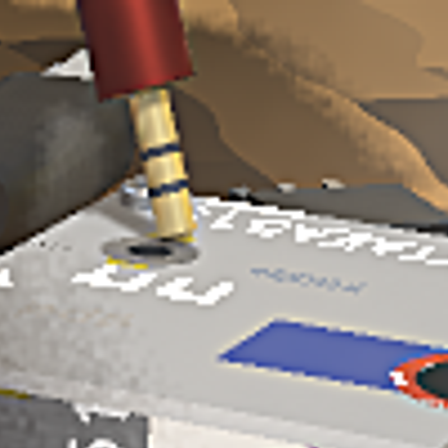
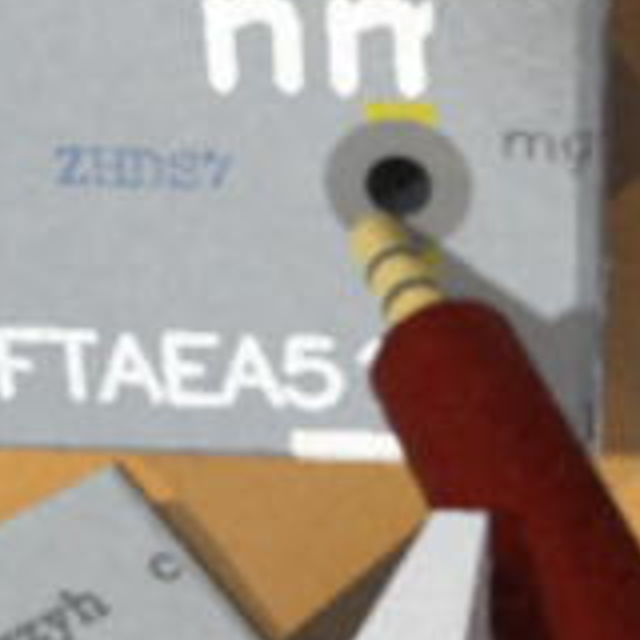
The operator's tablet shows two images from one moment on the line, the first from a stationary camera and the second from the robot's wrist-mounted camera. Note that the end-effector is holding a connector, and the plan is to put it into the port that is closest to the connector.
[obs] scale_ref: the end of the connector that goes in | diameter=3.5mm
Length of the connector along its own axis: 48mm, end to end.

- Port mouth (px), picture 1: (149, 251)
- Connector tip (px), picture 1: (178, 239)
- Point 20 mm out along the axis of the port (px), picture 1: (175, 33)
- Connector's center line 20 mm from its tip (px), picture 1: (131, 23)
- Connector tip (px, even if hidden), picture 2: (375, 234)
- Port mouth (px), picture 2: (398, 185)
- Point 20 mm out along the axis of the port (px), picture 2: (352, 344)
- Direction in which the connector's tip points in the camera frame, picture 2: [-0.39, -0.56, 0.73]
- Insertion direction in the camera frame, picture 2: [0.00, -0.49, 0.87]
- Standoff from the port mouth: 0.7 mm
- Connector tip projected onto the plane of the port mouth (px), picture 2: (376, 229)
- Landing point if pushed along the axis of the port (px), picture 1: (177, 246)
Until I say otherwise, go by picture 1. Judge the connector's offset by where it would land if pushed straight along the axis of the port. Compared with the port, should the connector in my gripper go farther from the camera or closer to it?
It should go closer to the camera.
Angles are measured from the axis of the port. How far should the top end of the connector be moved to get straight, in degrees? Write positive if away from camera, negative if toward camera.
-15.8°
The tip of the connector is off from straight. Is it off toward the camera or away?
toward
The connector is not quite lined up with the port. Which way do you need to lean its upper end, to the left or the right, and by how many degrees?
To the right, 18.8°
